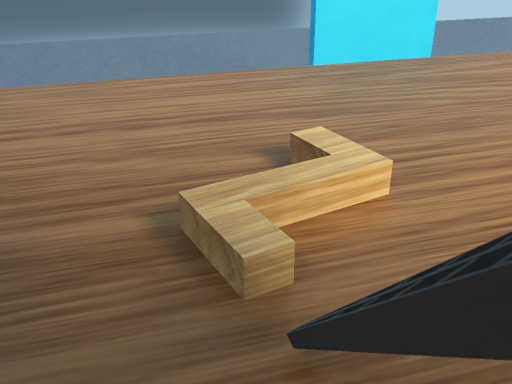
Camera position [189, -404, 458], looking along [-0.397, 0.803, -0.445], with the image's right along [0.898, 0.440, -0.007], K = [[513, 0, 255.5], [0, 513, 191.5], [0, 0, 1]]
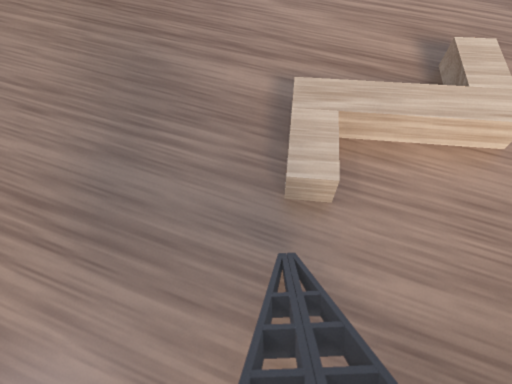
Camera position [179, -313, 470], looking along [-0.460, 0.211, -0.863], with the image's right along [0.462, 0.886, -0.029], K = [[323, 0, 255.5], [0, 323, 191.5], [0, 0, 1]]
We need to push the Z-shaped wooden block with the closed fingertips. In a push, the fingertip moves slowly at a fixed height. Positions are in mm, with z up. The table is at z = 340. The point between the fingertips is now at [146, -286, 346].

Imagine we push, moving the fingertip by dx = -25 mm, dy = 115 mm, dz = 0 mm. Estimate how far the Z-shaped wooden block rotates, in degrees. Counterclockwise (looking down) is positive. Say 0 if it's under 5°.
13

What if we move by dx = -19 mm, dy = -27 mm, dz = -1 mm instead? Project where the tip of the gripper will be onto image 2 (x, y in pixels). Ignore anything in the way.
[205, 251]

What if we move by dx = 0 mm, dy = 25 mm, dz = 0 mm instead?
[338, 231]

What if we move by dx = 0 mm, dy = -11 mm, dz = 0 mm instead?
[261, 271]
